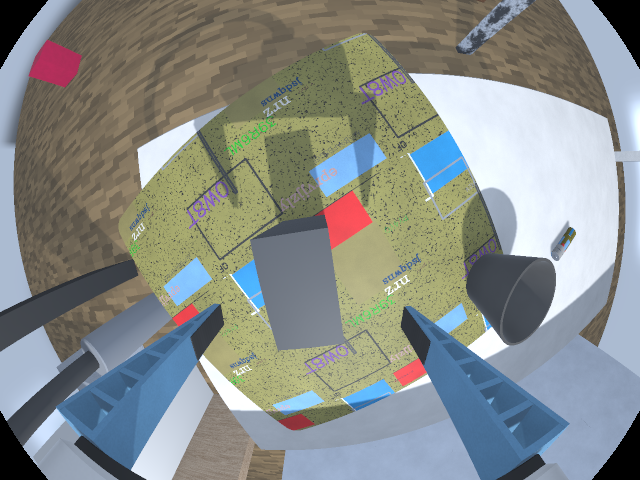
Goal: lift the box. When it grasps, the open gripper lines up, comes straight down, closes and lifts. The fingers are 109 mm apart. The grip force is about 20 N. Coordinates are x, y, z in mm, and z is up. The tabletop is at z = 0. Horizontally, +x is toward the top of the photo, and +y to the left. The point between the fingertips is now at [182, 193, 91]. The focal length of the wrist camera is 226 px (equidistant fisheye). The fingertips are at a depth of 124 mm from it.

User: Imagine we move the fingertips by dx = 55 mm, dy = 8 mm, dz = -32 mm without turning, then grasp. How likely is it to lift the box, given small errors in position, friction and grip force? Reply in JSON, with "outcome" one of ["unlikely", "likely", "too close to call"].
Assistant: {"outcome": "too close to call"}

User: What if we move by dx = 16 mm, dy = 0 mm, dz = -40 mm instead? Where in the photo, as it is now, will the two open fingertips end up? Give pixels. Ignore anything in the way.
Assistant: [240, 270] and [386, 271]

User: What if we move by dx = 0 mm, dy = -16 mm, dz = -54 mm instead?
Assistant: [266, 284] and [399, 284]

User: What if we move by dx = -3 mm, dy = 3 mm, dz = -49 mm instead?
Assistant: [243, 288] and [378, 290]

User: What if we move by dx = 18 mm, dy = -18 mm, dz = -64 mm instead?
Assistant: [269, 260] and [399, 260]

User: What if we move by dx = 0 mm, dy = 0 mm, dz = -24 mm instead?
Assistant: [235, 298] and [391, 300]

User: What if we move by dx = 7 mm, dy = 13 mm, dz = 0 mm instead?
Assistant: [203, 302] and [383, 307]

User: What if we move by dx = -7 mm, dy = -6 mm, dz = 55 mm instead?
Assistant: [194, 386] and [448, 386]

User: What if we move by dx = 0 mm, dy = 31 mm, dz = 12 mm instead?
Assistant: [173, 317] and [354, 330]
